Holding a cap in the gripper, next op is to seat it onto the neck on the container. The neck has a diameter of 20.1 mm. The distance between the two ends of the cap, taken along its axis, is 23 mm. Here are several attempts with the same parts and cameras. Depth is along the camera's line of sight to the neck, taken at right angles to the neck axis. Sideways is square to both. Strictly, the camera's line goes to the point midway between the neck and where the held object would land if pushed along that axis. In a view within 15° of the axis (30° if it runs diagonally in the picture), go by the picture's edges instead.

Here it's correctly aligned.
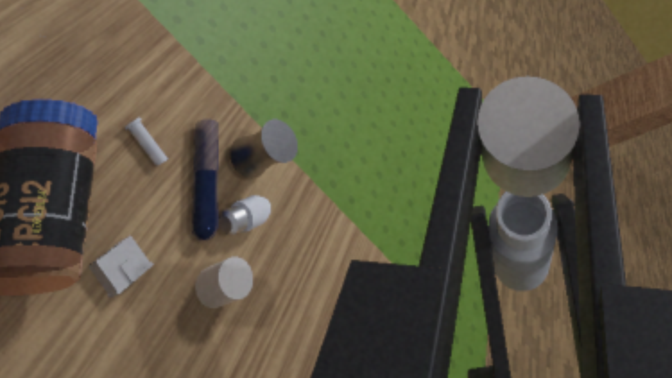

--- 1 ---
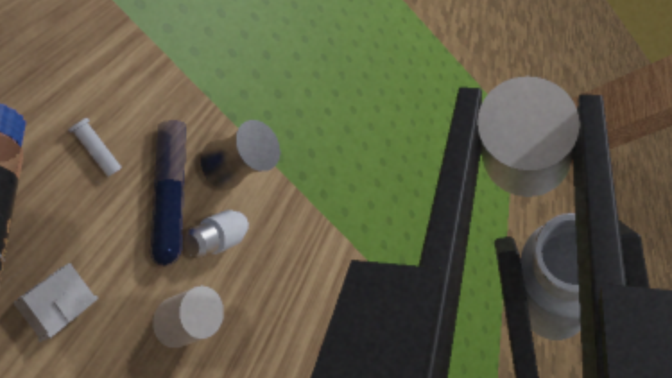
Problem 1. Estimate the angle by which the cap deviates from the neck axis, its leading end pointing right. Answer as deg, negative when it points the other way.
0
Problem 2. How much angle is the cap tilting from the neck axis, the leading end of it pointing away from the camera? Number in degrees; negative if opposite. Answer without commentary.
0
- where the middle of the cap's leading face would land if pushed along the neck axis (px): (526, 155)

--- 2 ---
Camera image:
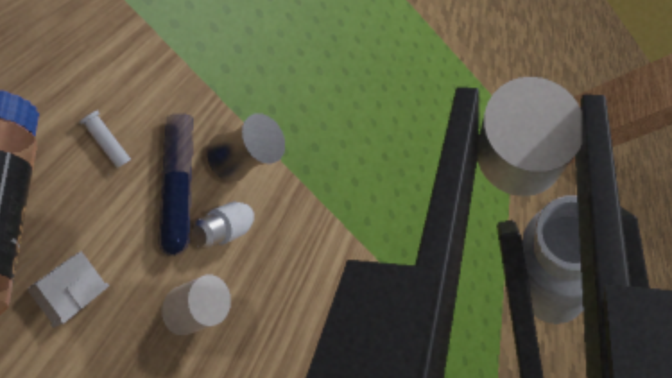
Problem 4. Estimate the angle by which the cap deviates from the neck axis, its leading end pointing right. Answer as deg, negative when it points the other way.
-8
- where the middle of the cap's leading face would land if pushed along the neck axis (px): (520, 160)

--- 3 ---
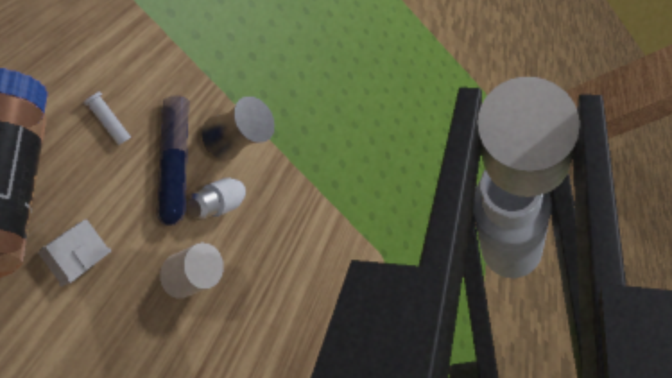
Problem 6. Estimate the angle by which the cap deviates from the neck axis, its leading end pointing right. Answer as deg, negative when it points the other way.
0
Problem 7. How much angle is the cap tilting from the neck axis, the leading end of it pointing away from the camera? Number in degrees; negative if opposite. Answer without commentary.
0
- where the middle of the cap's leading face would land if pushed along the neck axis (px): (524, 182)

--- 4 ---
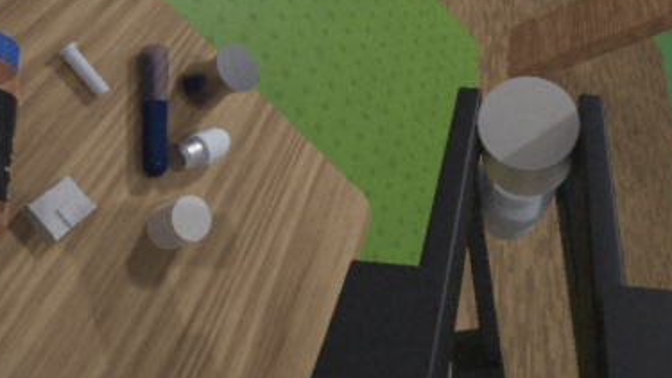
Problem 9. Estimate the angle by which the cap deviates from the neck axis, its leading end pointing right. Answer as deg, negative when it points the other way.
3
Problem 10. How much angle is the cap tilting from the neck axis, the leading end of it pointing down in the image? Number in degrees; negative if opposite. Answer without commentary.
8
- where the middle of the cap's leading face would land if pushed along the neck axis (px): (521, 168)

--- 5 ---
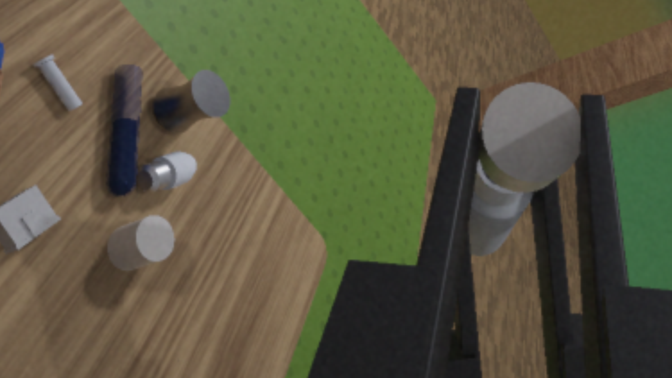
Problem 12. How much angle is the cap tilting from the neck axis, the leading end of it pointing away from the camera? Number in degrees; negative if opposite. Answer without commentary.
9
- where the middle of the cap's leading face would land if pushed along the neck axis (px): (503, 185)

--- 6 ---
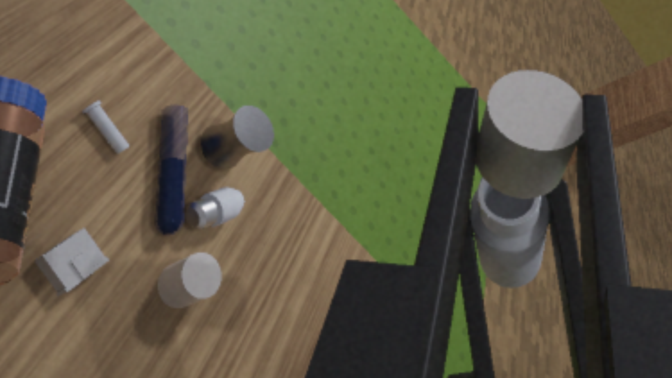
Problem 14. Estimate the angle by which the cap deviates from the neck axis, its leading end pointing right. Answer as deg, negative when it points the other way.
-11
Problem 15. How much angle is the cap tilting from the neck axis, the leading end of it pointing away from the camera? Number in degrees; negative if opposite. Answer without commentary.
-14
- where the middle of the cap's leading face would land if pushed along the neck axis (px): (518, 191)
